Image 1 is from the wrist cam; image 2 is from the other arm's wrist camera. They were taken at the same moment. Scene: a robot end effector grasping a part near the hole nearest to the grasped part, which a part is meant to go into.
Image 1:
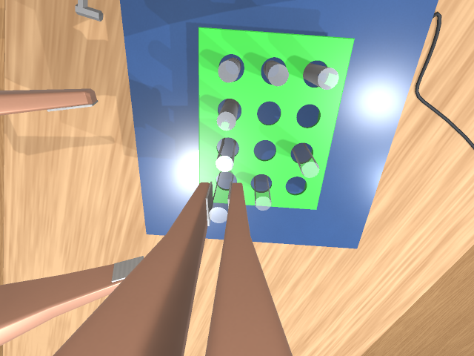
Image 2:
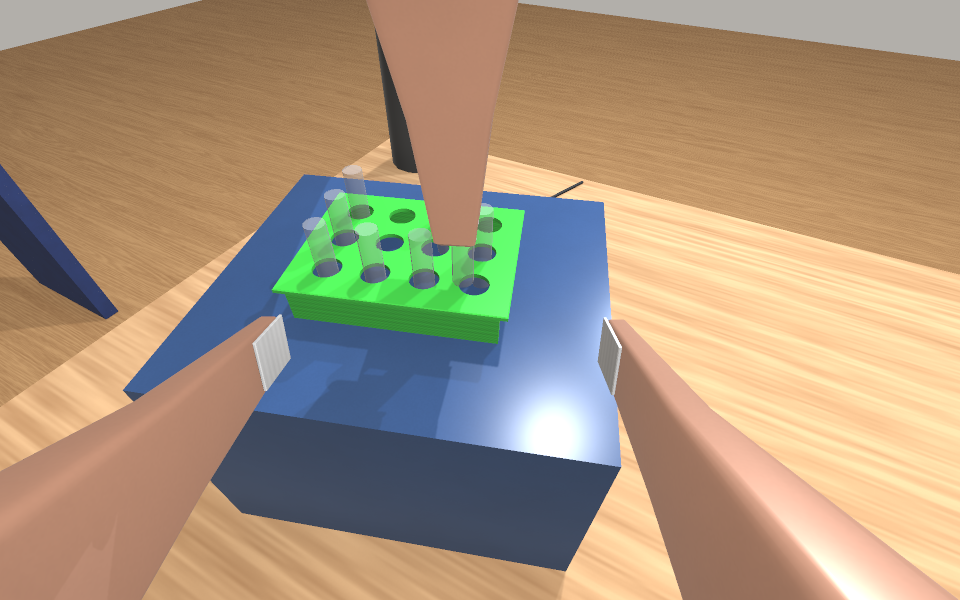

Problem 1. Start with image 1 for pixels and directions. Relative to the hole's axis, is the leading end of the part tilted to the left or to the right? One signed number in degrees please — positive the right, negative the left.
1

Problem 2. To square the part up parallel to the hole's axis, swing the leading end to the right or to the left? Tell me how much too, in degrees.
1 deg left

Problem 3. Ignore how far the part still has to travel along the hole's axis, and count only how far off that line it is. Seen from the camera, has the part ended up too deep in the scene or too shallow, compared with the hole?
Too shallow

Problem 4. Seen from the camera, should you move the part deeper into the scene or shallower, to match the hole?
Deeper

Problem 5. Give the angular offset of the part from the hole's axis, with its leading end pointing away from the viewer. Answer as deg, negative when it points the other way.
0

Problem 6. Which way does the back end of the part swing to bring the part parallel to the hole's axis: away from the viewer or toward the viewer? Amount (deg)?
0 deg
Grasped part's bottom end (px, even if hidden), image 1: (226, 175)
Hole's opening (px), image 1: (226, 181)
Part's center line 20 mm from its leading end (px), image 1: (223, 192)
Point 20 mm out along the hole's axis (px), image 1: (223, 198)
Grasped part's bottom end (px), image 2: (463, 281)
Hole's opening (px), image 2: (474, 284)
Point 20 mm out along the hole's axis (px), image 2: (474, 245)
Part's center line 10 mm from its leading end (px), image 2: (462, 262)
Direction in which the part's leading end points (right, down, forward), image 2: [-0.01, 0.69, 0.72]
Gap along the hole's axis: 1.3 mm
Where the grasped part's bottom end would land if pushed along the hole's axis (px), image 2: (463, 283)
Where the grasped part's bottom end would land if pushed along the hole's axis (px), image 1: (226, 174)

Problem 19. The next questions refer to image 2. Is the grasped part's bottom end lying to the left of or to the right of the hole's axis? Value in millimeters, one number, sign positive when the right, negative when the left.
-4.5

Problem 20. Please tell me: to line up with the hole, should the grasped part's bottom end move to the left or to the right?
Right
